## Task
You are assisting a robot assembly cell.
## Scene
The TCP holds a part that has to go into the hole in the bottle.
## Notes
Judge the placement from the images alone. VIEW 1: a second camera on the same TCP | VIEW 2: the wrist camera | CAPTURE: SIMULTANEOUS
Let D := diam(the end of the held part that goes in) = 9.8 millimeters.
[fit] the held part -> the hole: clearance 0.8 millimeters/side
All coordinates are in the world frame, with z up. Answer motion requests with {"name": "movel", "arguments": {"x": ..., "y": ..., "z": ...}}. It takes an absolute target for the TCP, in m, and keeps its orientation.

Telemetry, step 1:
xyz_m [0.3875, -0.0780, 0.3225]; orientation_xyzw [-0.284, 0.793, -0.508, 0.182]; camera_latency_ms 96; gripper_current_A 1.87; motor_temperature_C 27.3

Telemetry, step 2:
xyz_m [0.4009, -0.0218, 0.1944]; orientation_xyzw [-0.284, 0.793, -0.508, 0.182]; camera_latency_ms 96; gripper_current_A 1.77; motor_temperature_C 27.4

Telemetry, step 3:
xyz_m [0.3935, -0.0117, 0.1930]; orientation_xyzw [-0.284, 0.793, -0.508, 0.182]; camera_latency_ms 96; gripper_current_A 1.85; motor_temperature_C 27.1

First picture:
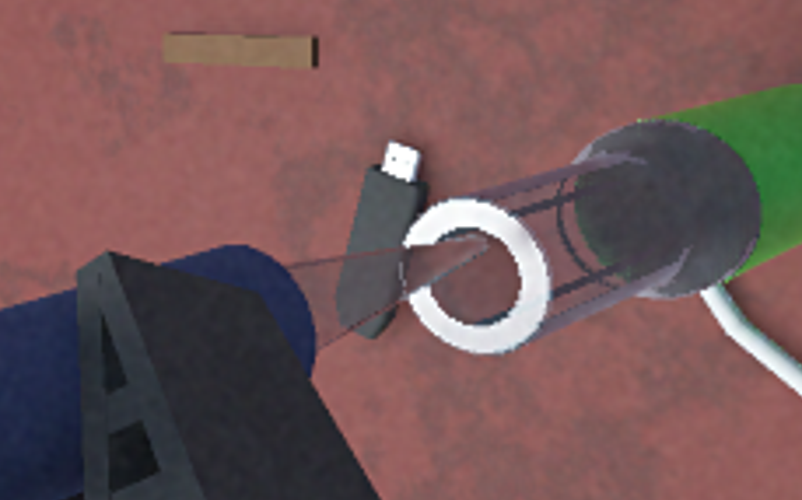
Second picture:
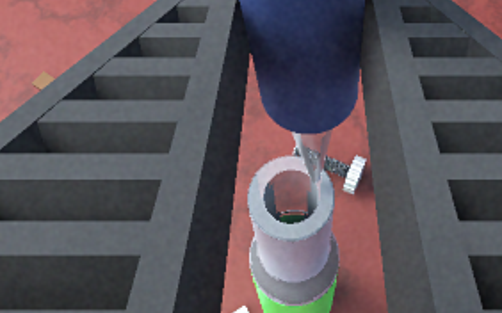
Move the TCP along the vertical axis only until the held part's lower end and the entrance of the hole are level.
{"name": "movel", "arguments": {"x": 0.3935, "y": -0.0117, "z": 0.1892}}
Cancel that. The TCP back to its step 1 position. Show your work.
Now at [0.3935, -0.0117, 0.1930]
Move by [-0.0060, -0.0663, 0.1295]
x: 0.3935 - 0.0060 = 0.3875
y: -0.0117 - 0.0663 = -0.0780
z: 0.1930 + 0.1295 = 0.3225
Answer: {"name": "movel", "arguments": {"x": 0.3875, "y": -0.0780, "z": 0.3225}}
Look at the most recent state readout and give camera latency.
96 ms
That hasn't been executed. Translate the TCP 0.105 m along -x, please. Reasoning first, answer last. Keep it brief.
Now at [0.3935, -0.0117, 0.1930]
Move by [-0.1050, 0.0000, 0.0000]
x: 0.3935 - 0.1050 = 0.2885
y: -0.0117 + 0.0000 = -0.0117
z: 0.1930 + 0.0000 = 0.1930
Answer: {"name": "movel", "arguments": {"x": 0.2885, "y": -0.0117, "z": 0.1930}}
